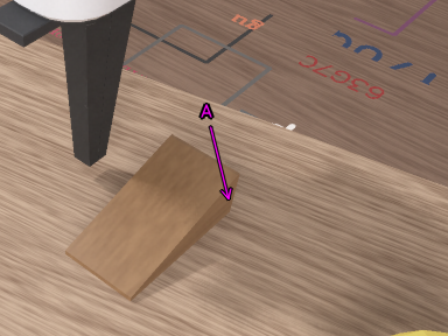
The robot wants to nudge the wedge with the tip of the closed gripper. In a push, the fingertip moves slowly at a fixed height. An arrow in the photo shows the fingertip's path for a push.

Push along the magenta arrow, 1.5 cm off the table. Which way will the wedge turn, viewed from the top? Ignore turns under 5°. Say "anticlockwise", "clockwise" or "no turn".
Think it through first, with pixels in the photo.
The push goes from (210, 126) to (228, 198).
In the photo, it goes mostly down.
The center of mass is at (165, 208). Projected to the push's height, it's at (166, 202).
The push's line passes right of the center of mass.
Pushing down, right of the center of mass, turns it clockwise.
Answer: clockwise
